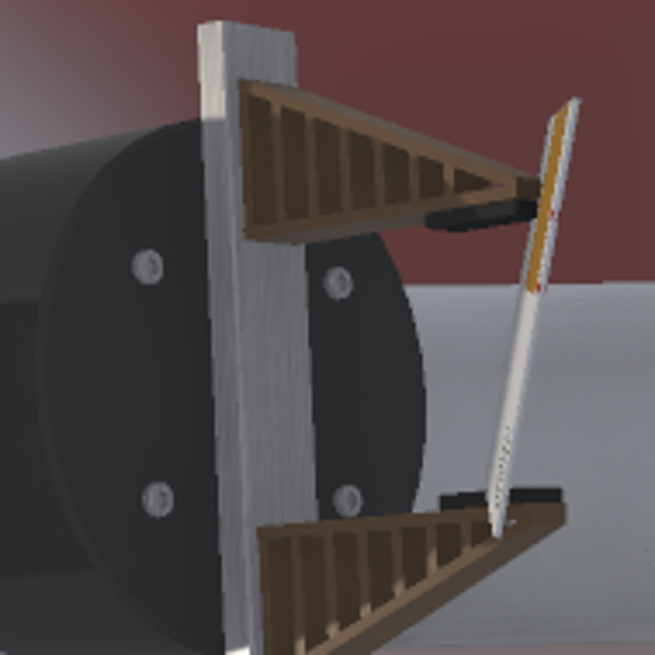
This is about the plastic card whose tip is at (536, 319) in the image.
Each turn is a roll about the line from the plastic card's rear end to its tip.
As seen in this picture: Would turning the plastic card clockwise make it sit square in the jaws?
No
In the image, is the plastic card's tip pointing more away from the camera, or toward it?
Toward
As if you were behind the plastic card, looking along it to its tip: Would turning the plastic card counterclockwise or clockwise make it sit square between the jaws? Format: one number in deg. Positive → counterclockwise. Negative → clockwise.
-13
